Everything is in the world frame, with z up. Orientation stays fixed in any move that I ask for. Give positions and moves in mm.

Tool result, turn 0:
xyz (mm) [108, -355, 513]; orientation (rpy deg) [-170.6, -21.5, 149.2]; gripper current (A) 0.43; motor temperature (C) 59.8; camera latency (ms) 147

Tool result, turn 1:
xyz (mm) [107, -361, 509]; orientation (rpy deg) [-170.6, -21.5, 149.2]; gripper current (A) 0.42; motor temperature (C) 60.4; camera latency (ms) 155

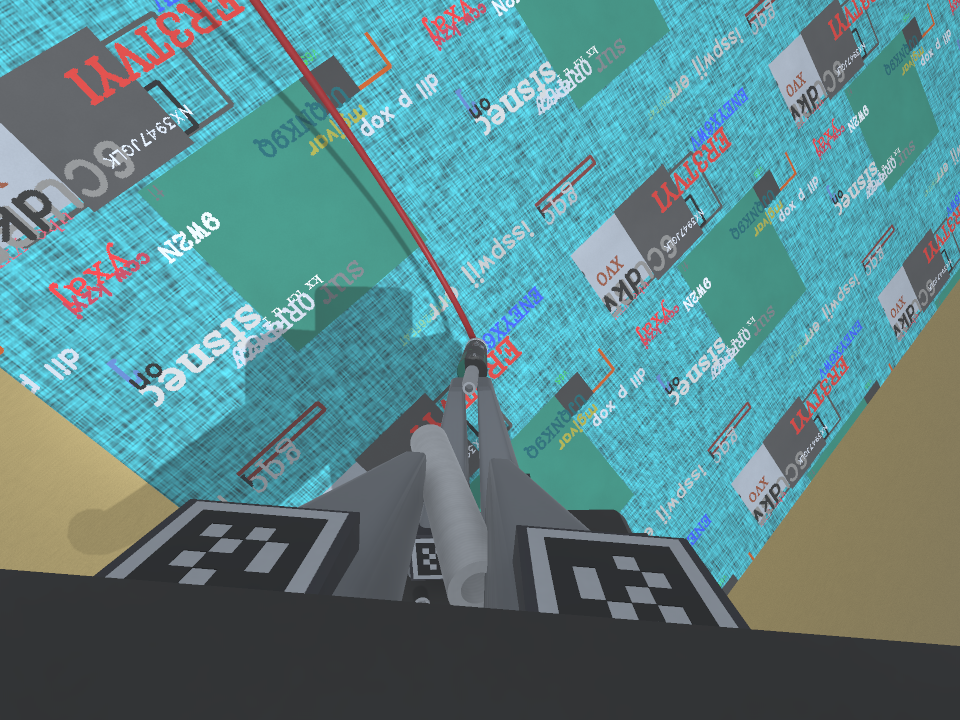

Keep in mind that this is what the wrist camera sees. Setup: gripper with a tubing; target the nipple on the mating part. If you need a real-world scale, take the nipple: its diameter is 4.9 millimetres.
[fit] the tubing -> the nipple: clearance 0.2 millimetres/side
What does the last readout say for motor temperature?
60.4 C

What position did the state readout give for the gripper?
[107, -361, 509]
